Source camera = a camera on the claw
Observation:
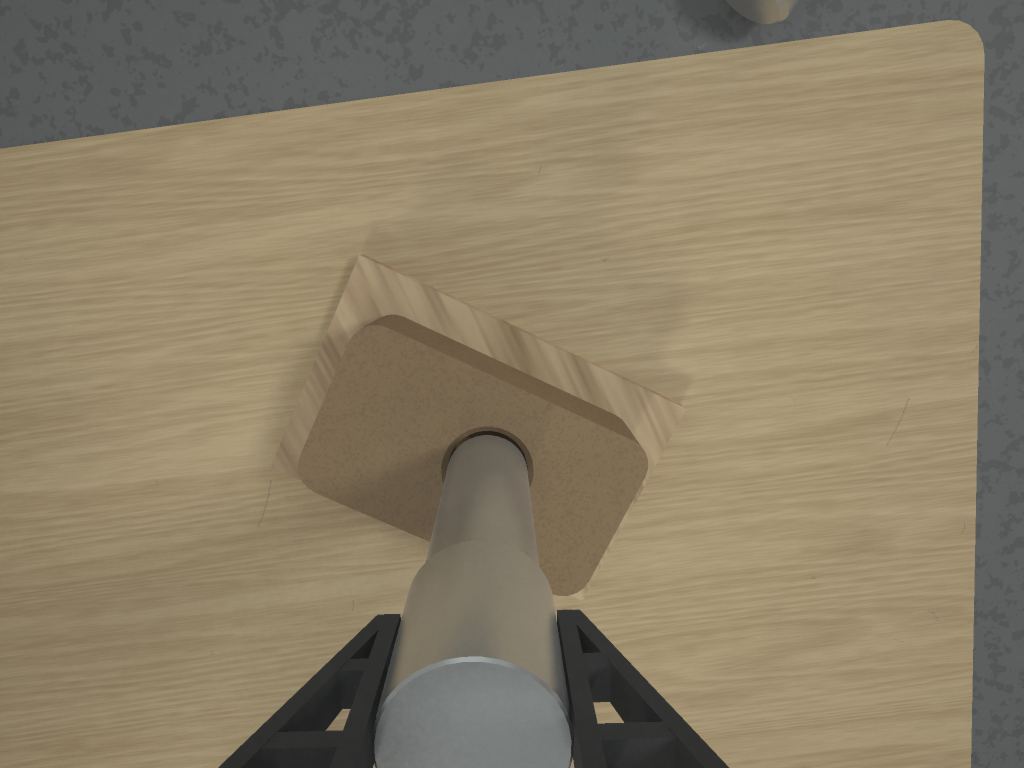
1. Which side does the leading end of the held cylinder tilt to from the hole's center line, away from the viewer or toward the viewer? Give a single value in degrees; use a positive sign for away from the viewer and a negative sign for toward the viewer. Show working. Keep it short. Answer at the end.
Leading end at (487, 471)
50 mm back along its center line: (484, 538)
If it were straight, that would be at (483, 537)
The difference has a component of 0.9 px away from the viewer
At about 3.63 px/mm, that's 0.9 / 3.63 = 0.2 mm
Its rear end leans asin(0.2 / 50) = 0° that way
Answer: 0
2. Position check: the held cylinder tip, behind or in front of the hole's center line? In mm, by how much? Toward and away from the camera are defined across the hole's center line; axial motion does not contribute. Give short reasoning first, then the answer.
Leading end at (487, 471), hole at (487, 471)
Gap along the axis ≈ 0.2 mm
Pushed straight in, it lands at (487, 471)
Its miss has a component of 0.1 px away from the viewer
Scale that way ≈ 2.87 px/mm
Offset = 0.1 / 2.87 = 0.0 mm
Answer: 0.0 mm
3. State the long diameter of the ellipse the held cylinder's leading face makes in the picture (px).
67
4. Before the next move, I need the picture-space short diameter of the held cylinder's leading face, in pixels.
63
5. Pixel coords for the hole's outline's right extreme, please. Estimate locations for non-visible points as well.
(527, 473)
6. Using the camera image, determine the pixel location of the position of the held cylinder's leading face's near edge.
(489, 439)
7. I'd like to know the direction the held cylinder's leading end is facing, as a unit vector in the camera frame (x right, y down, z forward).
[-0.02, -0.21, 0.98]
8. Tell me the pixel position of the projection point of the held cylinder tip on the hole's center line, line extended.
(487, 471)
